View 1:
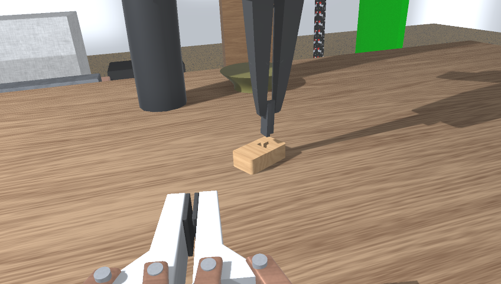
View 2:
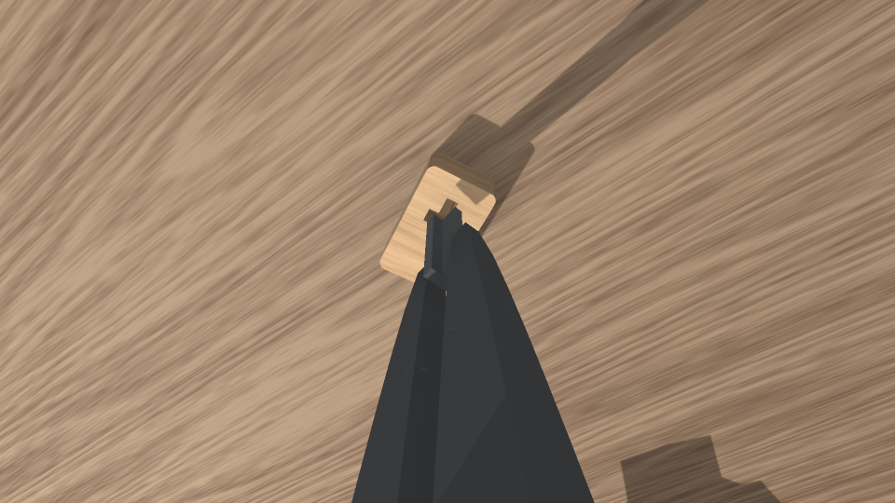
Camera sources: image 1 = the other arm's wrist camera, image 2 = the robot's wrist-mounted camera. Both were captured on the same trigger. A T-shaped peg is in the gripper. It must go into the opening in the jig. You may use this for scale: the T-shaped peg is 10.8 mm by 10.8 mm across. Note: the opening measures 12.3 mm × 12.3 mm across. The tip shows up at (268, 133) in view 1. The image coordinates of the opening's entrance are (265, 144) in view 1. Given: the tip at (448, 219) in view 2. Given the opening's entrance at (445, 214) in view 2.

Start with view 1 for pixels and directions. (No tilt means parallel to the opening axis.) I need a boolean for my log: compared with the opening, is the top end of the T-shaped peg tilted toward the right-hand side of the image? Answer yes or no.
yes
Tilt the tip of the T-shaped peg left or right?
Right
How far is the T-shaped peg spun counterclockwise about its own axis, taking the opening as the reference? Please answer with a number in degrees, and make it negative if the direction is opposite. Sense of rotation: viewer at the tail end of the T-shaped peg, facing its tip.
-12
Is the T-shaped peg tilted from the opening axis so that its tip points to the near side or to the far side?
Far side
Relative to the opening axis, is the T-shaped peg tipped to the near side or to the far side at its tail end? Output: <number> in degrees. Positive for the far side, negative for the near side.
-3
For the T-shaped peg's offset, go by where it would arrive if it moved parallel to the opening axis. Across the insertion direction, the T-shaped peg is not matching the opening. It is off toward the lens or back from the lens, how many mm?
Back from the lens, 1.9 mm.
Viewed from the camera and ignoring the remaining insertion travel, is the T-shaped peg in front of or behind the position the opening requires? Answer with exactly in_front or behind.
behind
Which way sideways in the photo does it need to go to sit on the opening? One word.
left
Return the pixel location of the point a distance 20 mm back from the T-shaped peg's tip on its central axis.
(268, 115)
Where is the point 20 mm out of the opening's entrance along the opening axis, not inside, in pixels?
(265, 125)
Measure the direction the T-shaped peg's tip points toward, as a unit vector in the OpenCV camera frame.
[-0.02, 0.88, 0.47]
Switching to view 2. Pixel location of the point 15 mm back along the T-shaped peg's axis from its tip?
(448, 241)
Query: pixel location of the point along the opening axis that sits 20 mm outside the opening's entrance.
(440, 239)
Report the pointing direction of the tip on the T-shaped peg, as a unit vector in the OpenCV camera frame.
[0.00, -0.52, 0.85]
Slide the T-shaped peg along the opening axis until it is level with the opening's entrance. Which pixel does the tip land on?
(450, 207)
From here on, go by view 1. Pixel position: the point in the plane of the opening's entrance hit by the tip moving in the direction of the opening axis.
(268, 143)
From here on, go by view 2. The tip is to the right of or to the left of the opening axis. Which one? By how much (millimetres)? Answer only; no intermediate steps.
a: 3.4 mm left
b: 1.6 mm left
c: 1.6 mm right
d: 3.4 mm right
c
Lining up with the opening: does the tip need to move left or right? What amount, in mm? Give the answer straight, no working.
1.6 mm left
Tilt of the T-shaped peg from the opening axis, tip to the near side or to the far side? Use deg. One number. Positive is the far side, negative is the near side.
-1
